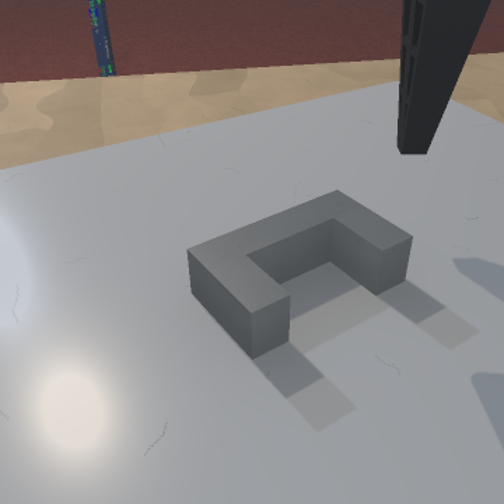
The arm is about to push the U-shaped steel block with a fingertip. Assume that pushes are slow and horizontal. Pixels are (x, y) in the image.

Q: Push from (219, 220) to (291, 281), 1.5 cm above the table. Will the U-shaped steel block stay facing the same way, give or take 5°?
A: No.
